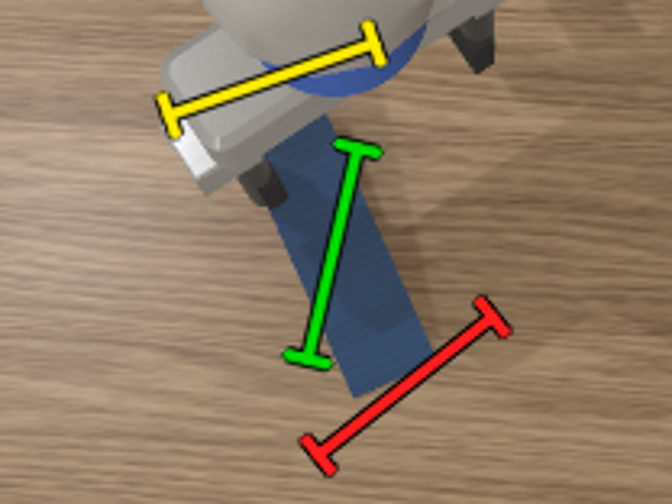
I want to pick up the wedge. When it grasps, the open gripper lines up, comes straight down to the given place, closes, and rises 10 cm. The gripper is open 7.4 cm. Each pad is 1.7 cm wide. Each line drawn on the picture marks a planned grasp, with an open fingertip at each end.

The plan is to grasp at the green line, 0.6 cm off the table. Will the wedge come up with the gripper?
No
